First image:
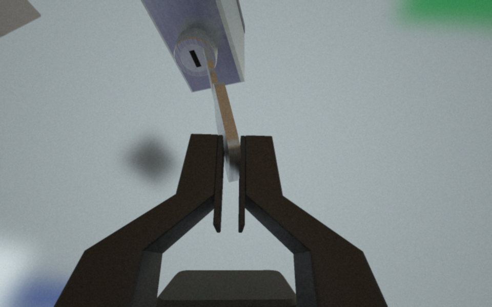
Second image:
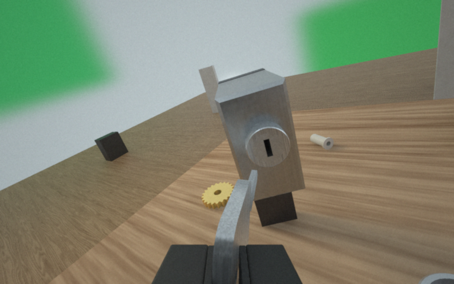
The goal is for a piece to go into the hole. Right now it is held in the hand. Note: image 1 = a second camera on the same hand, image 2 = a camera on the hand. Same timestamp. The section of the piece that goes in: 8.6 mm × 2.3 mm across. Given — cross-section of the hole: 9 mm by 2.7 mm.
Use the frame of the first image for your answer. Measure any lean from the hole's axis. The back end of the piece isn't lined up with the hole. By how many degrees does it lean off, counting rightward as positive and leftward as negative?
+15°

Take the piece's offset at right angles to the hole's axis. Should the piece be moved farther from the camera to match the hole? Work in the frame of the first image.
Yes

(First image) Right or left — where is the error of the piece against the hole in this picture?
Right

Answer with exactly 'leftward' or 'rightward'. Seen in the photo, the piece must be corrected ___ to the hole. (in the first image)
leftward

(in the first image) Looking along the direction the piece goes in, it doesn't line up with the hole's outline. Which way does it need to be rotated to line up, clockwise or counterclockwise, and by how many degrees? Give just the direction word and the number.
counterclockwise 17

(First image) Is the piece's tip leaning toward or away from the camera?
It's leaning toward the camera.

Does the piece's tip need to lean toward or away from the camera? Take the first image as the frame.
It needs to lean away from the camera.
